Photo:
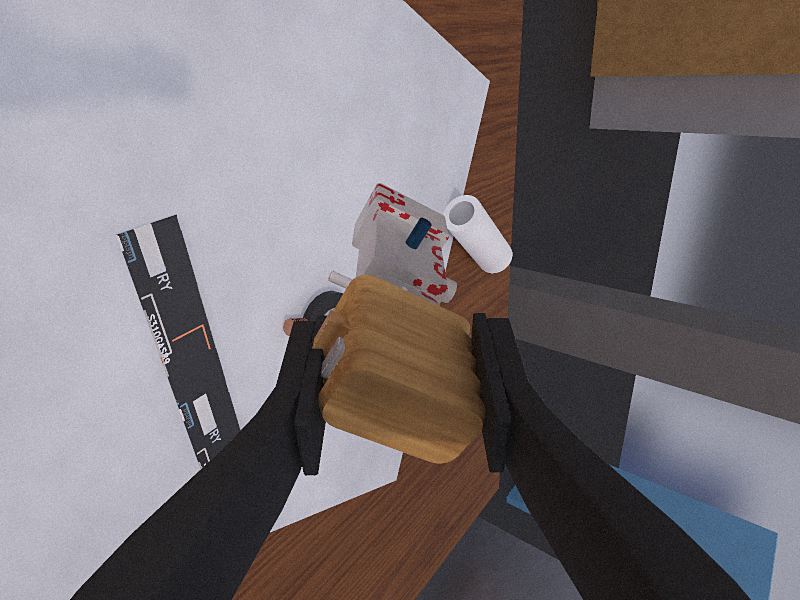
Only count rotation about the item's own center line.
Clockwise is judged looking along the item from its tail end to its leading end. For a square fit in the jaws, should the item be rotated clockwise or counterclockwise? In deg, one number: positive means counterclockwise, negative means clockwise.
30

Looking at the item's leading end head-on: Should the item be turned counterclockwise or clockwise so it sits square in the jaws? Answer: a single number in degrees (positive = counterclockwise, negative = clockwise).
-30

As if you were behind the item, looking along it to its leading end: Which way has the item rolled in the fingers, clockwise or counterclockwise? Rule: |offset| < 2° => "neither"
Clockwise

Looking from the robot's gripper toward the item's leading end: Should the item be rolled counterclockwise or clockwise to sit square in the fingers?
Counterclockwise
